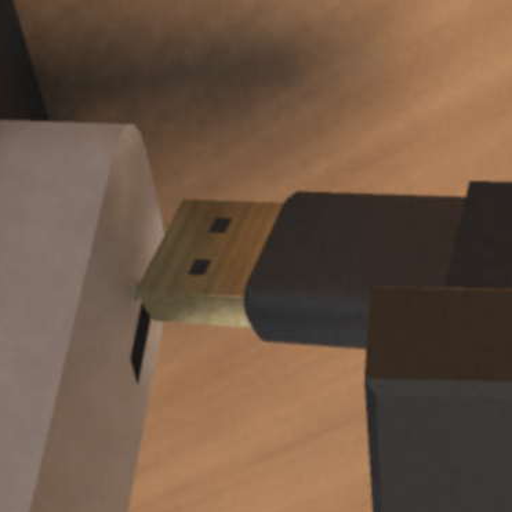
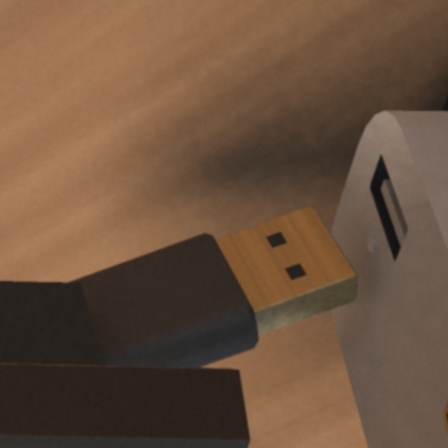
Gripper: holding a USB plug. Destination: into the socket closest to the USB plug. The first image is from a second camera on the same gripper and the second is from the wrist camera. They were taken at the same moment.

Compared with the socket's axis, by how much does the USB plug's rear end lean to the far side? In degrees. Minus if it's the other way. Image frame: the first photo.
-20

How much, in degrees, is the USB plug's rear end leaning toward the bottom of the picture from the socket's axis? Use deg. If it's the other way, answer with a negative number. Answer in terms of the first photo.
1

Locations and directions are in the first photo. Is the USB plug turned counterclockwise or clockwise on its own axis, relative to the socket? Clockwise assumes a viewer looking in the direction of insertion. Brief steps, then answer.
Across its tip, its midline runs from (142, 307) to (190, 213)
Matched to the socket, that would run from (143, 308) to (189, 212)
So it's rolled about 2° clockwise
=> Clockwise

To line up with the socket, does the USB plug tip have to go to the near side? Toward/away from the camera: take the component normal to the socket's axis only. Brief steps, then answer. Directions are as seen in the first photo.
The first photo: tip at (167, 259), socket at (144, 322)
The second photo: tip at (334, 251), socket at (387, 206)
Let g be the gap along the axis, d the offset away from the first photo's camera, and s the offset downward in the first photo
s ≈ -6.3 mm
In the first photo it looks 2.0 mm out along the axis: 0.98 g + 0.22 d = 2.0
In the second photo it looks 5.1 mm across the axis (down is positive): -1.0 d + 0.07 s = 5.1
Solving: g = 3.3 mm, d = -5.5 mm
=> No

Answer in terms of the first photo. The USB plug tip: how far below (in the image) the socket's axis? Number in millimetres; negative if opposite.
-6.3

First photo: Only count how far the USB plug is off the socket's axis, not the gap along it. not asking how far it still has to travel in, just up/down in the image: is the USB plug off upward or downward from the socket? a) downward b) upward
b

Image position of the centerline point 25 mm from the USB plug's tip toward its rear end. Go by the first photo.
(405, 271)

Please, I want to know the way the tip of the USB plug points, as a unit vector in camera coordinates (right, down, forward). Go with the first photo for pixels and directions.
[-0.93, -0.05, 0.36]

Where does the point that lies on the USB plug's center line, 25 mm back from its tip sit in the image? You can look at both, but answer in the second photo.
(125, 326)

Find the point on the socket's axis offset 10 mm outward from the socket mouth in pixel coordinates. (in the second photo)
(293, 205)

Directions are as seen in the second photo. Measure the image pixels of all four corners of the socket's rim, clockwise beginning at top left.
(381, 152), (408, 229), (394, 263), (369, 186)

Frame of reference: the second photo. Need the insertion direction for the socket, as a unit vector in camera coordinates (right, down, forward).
[1.00, 0.01, 0.00]

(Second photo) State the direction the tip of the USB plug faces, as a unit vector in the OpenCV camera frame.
[0.94, -0.34, -0.05]

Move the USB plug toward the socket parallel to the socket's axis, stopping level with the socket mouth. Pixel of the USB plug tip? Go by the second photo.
(363, 251)

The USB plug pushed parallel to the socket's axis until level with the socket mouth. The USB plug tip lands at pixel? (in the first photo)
(133, 258)
